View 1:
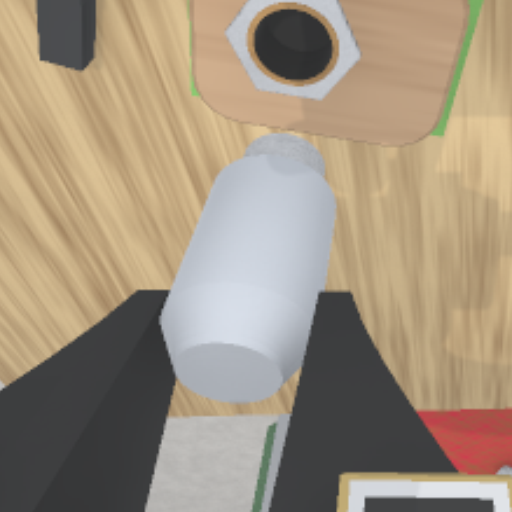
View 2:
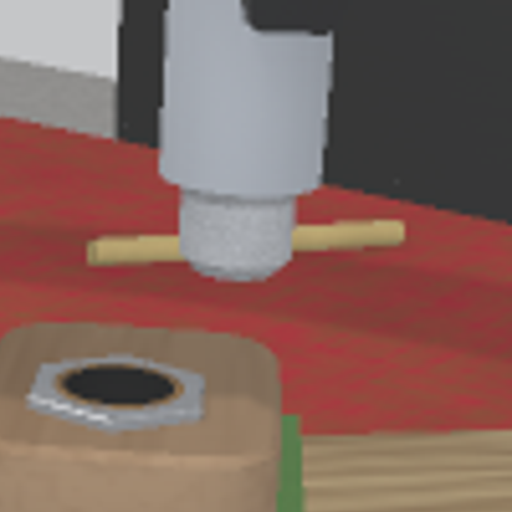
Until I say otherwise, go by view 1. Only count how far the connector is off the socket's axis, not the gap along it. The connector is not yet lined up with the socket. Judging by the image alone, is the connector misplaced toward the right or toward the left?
Toward the right
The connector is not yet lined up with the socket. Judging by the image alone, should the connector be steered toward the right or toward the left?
Toward the left
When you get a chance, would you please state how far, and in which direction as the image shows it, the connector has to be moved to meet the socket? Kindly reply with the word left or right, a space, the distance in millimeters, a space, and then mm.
left 5.4 mm
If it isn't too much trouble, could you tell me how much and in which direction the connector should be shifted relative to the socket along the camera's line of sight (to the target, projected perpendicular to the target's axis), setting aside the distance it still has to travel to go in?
15.6 mm toward the camera
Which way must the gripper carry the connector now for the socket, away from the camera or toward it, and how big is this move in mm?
Toward the camera, 15.6 mm.
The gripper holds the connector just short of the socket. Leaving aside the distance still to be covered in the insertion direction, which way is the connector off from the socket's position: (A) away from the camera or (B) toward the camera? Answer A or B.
A
